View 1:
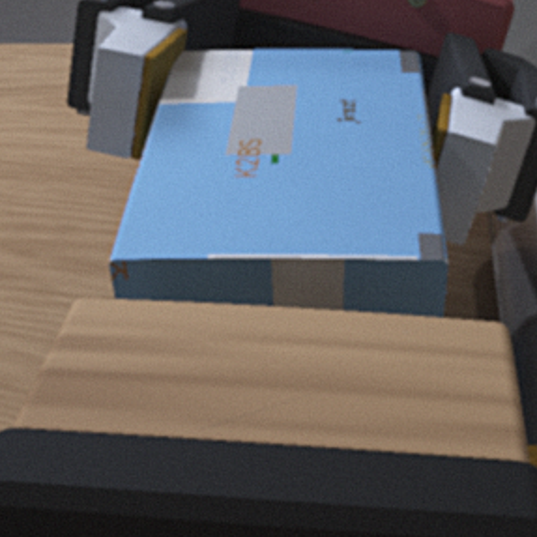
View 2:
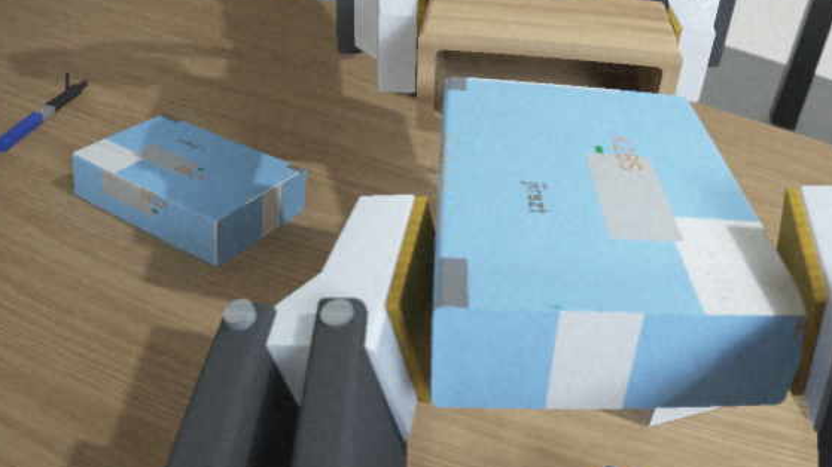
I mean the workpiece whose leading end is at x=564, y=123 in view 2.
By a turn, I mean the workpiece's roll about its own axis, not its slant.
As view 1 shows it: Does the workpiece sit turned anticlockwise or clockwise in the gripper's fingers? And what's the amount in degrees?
anticlockwise, 11.1°
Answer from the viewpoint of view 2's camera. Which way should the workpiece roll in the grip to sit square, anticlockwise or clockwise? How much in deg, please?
anticlockwise, 11.1°
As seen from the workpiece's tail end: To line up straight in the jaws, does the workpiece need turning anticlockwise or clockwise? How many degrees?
anticlockwise, 11.1°
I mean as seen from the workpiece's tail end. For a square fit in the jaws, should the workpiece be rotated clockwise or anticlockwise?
anticlockwise
